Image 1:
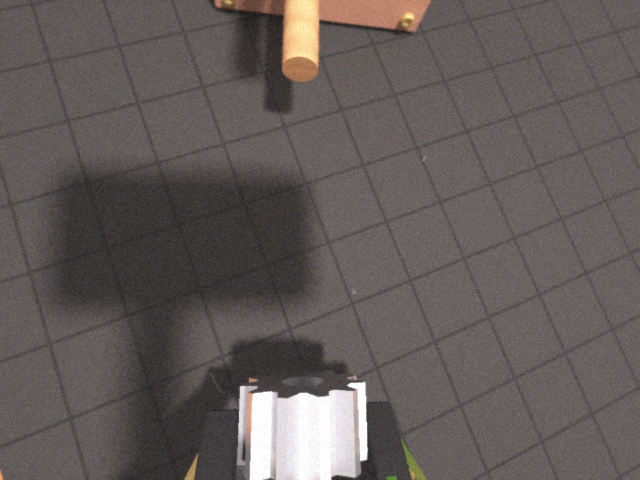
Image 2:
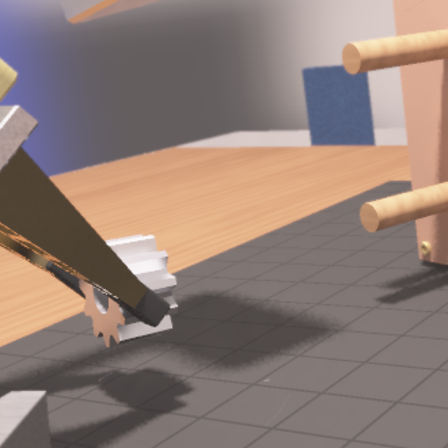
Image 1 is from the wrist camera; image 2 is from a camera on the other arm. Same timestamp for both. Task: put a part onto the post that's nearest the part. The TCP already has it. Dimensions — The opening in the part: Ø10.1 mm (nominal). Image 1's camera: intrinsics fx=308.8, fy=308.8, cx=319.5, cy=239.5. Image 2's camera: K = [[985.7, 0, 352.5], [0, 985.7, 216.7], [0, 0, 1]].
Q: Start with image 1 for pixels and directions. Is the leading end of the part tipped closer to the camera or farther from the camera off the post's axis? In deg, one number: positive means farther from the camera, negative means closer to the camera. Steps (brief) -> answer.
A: If it were straight, the part would be seen about 106° from end-on
It's seen about 102° from end-on
Its tail end leans 106 - 102 = 4° closer to the camera, so its leading end points farther from the camera
Answer: 4
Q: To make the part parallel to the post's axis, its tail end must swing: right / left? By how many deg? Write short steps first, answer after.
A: Leading end at (303, 381)
10 mm back along its center line: (303, 427)
If it were straight, that would be at (302, 426)
The difference has a component of 0.9 px right
At about 4.31 px/mm, that's 0.9 / 4.31 = 0.2 mm
Its tail end leans asin(0.2 / 10) = 1° that way, so its leading end points left
Answer: 1° left
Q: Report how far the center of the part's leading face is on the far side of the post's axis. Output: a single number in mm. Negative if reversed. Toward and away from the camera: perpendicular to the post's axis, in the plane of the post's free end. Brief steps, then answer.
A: Image 1: leading end at (303, 381), post at (300, 69)
Image 2: leading end at (153, 284), post at (369, 217)
Let g be the gap along the axis, d the offset away from image 1's camera, and s the offset to the right in image 1
s ≈ 2.7 mm
In image 1 it looks 64.9 mm out along the axis: 0.79 g + 0.61 d - 0.01 s = 64.9
In image 2 it looks 1.9 mm across the axis (down is positive): 0.98 d + 0.19 s = 1.9
Solving: g = 81.1 mm, d = 1.4 mm
Answer: 1.4
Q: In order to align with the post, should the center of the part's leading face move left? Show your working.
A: Leading end at (303, 381), post at (300, 69)
Gap along the axis ≈ 80.7 mm
Pushed straight on, it lands at (309, 73)
Its miss has a component of 9.8 px right
Scale that way ≈ 3.64 px/mm
Offset = 9.8 / 3.64 = 2.7 mm
Answer: Yes
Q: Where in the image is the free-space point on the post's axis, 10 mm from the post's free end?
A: (299, 103)
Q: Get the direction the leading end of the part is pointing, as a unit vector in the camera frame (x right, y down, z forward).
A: [-0.01, -0.98, 0.21]
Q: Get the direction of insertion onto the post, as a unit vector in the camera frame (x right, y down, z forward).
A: [0.01, -0.99, 0.15]
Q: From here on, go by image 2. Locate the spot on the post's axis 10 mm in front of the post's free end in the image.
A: (345, 224)
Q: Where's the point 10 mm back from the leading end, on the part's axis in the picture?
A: (120, 291)
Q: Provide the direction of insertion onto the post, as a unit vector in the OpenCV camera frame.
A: [0.79, -0.21, 0.58]
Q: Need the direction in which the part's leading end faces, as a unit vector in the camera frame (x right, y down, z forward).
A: [0.78, -0.15, 0.60]
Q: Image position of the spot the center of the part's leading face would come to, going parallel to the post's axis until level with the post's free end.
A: (374, 222)
